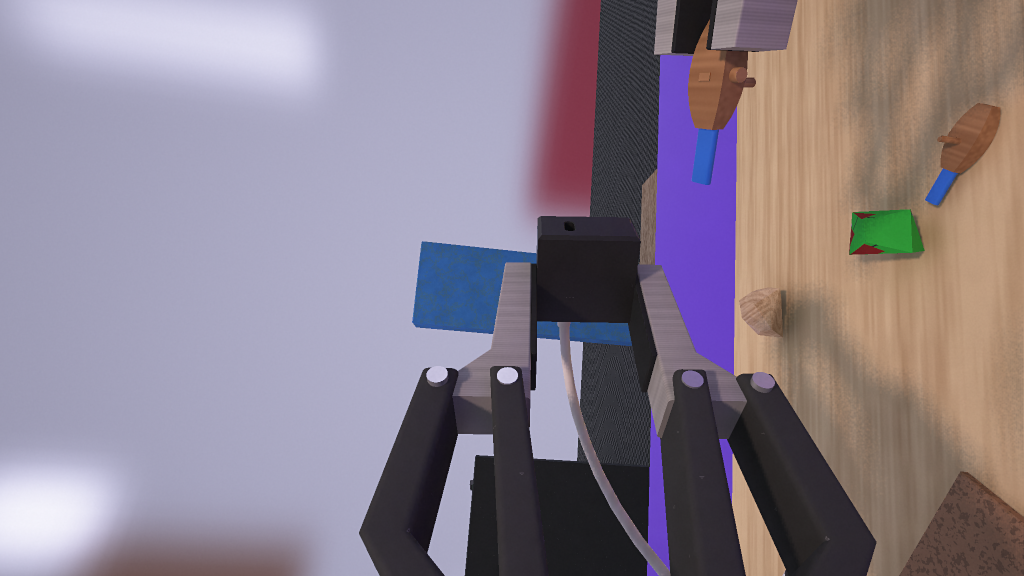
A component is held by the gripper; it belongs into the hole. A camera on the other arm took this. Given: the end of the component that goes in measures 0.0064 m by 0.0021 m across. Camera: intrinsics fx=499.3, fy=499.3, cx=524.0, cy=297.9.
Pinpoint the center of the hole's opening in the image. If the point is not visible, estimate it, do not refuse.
[569, 225]
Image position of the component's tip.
[700, 182]
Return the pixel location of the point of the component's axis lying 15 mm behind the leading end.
[709, 121]
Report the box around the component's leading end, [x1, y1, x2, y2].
[691, 180, 710, 184]
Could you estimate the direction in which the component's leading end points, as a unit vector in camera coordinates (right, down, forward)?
[-0.01, 0.92, 0.39]
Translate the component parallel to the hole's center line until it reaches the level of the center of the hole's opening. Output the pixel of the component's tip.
[692, 226]
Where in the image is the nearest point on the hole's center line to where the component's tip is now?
[572, 182]
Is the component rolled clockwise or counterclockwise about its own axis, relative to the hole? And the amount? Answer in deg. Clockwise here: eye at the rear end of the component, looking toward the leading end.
21° counterclockwise
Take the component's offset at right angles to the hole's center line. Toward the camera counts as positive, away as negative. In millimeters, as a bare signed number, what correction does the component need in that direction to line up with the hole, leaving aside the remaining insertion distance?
8.6
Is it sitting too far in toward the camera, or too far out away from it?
Too far out away from it
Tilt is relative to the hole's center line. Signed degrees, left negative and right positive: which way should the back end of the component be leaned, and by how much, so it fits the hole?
+2°
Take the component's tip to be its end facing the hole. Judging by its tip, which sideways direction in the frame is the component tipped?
Right
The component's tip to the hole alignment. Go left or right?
Left
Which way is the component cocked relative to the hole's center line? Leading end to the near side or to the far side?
Near side
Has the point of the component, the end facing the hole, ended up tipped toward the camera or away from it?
Toward the camera
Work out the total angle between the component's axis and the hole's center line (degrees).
6
